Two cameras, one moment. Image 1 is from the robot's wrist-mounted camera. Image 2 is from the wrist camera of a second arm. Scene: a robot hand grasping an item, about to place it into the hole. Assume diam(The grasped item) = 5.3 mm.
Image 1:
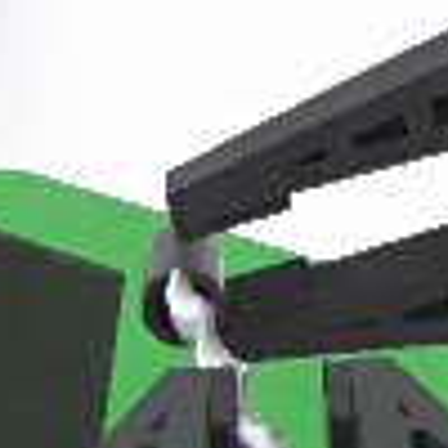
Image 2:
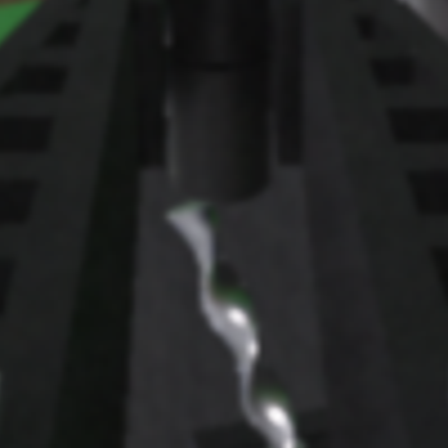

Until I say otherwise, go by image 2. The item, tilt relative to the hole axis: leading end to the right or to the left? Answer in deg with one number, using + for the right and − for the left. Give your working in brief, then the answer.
Leading end at (190, 207)
30 mm back along its center line: (278, 435)
If it were straight, that would be at (197, 424)
The difference has a component of 79.9 px to the right
At about 8.59 px/mm, that's 79.9 / 8.59 = 9.3 mm
Its tail end leans asin(9.3 / 30) = 18° that way, so its leading end points to the left
So: -18
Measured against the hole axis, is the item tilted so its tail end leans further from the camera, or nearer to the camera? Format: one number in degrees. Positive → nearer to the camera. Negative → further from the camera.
10
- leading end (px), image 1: (181, 286)
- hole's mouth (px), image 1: (183, 308)
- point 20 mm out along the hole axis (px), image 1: (181, 360)
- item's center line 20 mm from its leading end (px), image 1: (225, 378)
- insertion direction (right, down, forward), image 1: [-0.05, -0.39, 0.92]
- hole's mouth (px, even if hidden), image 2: (221, 182)
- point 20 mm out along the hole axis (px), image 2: (224, 334)
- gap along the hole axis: 2.6 mm
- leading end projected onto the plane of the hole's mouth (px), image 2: (189, 186)
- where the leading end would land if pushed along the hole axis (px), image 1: (181, 281)
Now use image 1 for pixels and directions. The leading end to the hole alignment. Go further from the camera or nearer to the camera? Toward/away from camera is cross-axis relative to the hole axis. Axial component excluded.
further
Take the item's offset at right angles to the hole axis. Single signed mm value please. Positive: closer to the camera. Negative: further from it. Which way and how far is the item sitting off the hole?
3.4
